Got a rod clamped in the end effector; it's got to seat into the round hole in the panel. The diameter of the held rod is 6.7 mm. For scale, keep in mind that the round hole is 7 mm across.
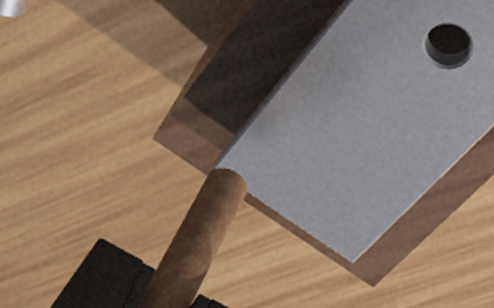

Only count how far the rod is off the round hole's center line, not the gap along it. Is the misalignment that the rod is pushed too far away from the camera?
Yes
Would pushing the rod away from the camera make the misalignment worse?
Yes
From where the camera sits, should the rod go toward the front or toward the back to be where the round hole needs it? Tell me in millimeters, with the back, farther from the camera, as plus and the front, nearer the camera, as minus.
-31.5 mm
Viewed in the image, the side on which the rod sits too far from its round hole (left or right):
Left
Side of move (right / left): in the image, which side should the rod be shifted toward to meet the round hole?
Right
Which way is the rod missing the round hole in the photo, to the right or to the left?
It's missing it to the left.
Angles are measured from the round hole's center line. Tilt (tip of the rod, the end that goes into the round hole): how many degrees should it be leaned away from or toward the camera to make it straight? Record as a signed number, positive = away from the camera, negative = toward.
5°
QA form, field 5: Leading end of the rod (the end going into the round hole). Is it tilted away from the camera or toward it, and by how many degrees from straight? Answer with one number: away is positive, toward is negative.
-5°
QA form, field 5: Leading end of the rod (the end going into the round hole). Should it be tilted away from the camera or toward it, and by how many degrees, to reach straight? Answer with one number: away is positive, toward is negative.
5°
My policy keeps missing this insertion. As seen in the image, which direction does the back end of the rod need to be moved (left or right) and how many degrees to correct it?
Right, 2 degrees
